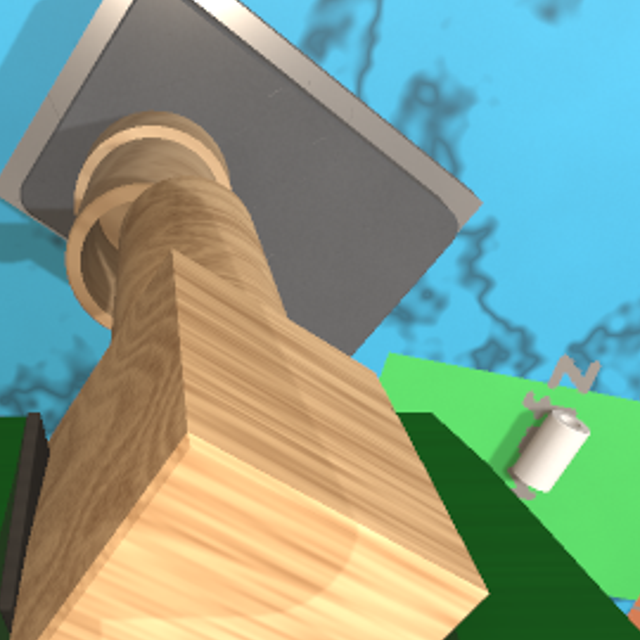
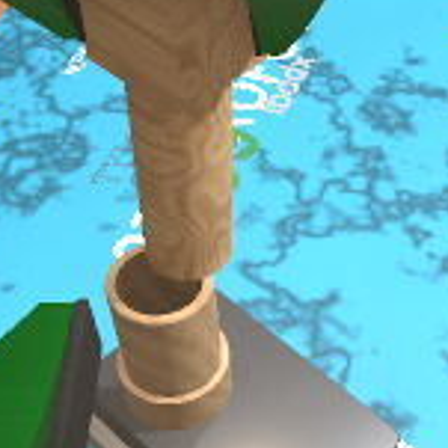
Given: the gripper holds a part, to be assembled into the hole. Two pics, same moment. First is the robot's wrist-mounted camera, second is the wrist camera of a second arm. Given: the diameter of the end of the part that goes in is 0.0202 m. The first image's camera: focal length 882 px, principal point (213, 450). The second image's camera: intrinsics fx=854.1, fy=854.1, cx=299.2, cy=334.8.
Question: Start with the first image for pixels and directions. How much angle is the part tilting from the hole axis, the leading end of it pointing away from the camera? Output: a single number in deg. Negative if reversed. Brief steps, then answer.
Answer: If it were straight, the part would be seen about 19° from end-on
It's seen about 18° from end-on
Its rear end leans 19 - 18 = 1° towards the camera, so its leading end points away from the camera
=> +1
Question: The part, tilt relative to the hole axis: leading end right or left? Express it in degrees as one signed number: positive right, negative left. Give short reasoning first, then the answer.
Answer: Leading end at (187, 245)
50 mm back along its center line: (209, 402)
If it were straight, that would be at (186, 410)
The difference has a component of 22.0 px right
At about 10.08 px/mm, that's 22.0 / 10.08 = 2.2 mm
Its rear end leans asin(2.2 / 50) = 3° that way, so its leading end points left
=> -3
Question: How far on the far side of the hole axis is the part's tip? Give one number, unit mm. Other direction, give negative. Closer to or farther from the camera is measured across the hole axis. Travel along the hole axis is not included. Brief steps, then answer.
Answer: The first image: leading end at (187, 245), hole at (146, 266)
The second image: leading end at (188, 247), hole at (159, 280)
Let g be the gap along the axis, d the offset away from the first image's camera, and s the offset to the right in the first image
s ≈ 6.0 mm
In the first image it looks -3.8 mm out along the axis: 0.34 g + 0.94 d - 0.06 s = -3.8
In the second image it looks 6.4 mm out along the axis: 0.65 g - 0.68 d - 0.34 s = 6.4
Solving: g = 6.6 mm, d = -6.1 mm
=> -6.1
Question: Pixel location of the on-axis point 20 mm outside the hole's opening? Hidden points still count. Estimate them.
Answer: (140, 316)
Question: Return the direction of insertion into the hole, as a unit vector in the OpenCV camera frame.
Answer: [-0.02, -0.53, 0.85]
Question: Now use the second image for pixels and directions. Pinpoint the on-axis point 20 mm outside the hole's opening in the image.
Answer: (148, 221)
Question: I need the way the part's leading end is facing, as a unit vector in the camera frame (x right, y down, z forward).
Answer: [-0.06, 0.60, 0.80]
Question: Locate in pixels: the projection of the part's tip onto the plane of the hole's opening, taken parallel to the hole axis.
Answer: (191, 265)
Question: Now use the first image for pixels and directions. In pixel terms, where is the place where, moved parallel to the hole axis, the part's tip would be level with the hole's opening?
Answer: (187, 231)
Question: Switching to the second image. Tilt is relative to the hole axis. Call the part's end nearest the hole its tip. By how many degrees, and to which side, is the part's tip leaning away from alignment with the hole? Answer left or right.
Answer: 3 degrees, left
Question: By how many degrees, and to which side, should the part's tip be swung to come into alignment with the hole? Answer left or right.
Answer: 3 degrees, right
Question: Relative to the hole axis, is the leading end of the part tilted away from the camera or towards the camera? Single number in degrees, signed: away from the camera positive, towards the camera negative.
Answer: 0
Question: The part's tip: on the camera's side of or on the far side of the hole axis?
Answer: Far side
